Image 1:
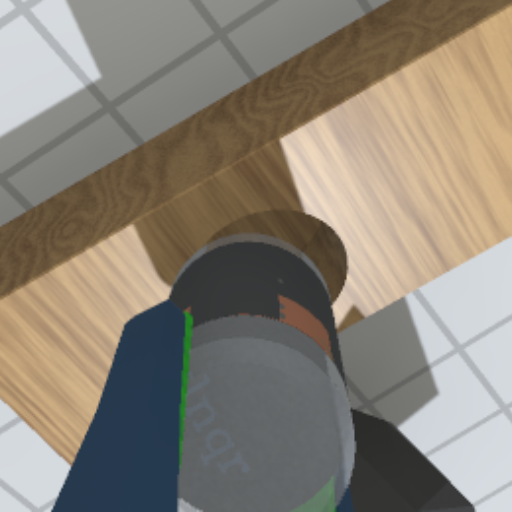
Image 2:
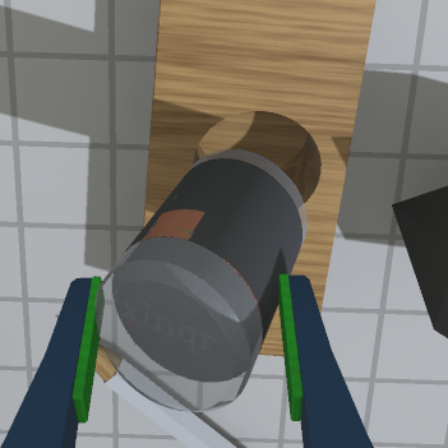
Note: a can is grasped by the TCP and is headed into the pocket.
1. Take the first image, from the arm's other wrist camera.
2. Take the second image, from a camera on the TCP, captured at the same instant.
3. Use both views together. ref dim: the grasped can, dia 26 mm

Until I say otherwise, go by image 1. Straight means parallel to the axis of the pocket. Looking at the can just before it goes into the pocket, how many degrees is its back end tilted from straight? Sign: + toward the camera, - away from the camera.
+21°
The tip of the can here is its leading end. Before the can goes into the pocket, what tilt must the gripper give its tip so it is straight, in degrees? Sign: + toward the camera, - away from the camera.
+21°
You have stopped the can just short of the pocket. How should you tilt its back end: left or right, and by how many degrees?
Right, 6°
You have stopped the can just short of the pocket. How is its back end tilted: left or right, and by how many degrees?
Left, 6°
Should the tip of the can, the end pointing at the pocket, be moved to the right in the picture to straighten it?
No
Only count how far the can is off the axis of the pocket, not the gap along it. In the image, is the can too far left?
Yes
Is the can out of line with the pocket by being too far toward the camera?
Yes
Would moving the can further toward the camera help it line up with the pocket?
No
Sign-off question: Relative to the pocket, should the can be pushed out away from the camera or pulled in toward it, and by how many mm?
Out away from the camera, 0.8 mm
